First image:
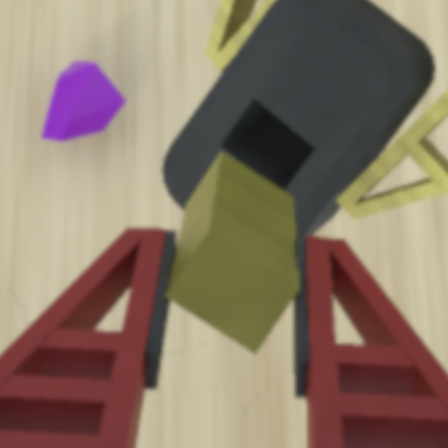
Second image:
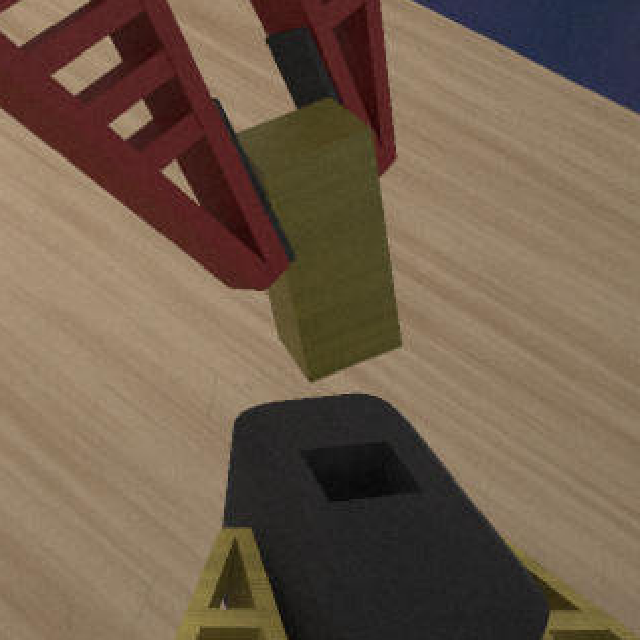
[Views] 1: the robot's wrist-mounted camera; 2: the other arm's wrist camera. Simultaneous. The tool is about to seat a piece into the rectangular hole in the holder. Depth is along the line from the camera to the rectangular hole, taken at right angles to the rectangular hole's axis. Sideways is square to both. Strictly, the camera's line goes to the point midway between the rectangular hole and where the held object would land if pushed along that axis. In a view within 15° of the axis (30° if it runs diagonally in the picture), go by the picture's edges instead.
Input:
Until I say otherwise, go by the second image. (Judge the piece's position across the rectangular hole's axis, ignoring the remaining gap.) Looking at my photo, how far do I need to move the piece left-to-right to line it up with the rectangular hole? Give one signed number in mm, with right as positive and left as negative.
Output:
+4.5 mm

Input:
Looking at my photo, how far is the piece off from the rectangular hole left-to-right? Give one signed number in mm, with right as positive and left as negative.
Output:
-4.5 mm

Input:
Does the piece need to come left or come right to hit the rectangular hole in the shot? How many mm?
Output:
Right, 4.5 mm

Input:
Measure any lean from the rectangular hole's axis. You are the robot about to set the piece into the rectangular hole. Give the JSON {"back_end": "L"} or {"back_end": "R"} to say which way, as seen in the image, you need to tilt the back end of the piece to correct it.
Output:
{"back_end": "R"}

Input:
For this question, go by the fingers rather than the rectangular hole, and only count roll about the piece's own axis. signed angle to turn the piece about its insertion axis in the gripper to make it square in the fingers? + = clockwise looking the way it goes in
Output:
-30.2°

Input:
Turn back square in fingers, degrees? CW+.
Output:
-30.2°

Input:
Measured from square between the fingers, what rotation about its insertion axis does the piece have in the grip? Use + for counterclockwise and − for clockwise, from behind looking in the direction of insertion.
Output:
-30.2°

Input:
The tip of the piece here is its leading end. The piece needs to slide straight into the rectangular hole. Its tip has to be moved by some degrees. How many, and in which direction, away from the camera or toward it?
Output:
12.7 degrees, toward the camera.

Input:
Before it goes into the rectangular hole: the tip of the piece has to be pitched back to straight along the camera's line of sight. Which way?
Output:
Toward the lens

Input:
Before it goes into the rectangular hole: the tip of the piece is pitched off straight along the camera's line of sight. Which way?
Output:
Away from the lens
